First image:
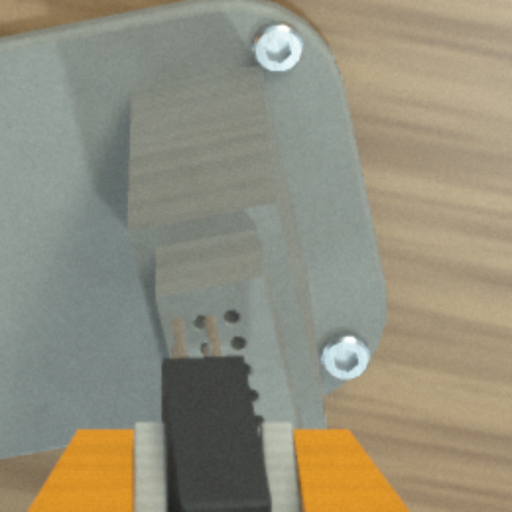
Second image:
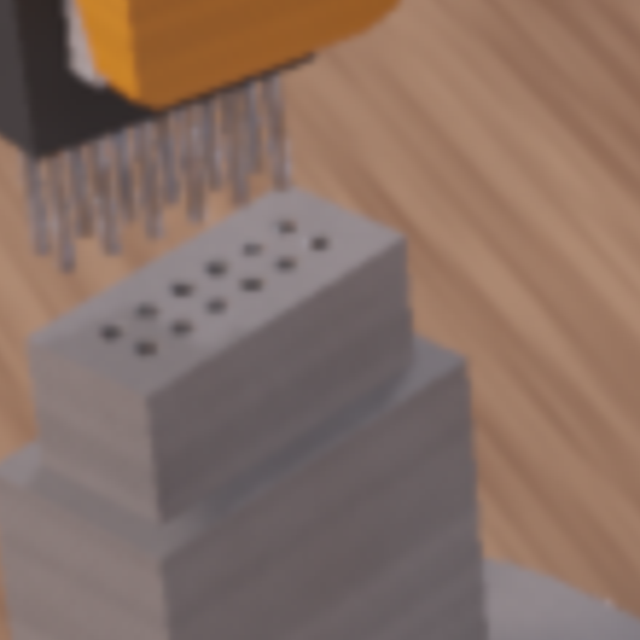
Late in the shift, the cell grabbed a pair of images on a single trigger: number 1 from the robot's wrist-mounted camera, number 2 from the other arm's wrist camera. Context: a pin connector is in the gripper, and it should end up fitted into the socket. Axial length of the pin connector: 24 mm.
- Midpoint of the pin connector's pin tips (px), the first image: [192, 391]
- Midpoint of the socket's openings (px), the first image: [232, 386]
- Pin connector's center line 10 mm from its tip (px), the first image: [205, 471]
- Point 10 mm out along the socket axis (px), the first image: [236, 460]
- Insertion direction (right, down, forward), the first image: [0.01, -0.30, 0.96]
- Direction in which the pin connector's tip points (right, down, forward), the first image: [-0.07, -0.32, 0.94]
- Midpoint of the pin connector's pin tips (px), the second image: [163, 219]
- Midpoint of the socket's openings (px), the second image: [217, 285]
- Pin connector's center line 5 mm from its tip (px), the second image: [152, 130]
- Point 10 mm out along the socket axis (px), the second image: [200, 121]
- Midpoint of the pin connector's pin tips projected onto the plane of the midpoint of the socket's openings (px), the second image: [177, 345]
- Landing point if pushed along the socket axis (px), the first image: [191, 337]

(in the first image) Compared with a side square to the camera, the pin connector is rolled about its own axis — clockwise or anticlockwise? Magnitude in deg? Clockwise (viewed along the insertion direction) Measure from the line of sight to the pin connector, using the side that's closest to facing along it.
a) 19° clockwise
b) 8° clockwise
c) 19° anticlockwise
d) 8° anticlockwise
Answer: b

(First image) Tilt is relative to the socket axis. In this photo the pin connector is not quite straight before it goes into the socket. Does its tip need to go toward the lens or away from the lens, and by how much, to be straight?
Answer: Away from the lens, 2°

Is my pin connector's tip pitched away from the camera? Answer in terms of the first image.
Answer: No.

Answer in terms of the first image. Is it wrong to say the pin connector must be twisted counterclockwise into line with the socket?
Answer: No

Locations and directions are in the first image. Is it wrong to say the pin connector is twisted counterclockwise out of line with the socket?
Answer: Yes

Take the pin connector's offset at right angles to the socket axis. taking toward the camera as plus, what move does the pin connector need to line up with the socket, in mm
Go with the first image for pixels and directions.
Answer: -5 mm

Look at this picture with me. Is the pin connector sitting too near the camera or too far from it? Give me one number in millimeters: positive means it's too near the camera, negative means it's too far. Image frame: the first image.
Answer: +5 mm

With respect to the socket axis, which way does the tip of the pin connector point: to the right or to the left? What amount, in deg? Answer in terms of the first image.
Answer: Left, 4°

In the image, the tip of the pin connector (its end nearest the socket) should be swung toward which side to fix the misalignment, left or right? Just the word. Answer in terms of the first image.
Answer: right

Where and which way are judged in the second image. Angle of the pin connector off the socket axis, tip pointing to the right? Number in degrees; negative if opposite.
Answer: 1
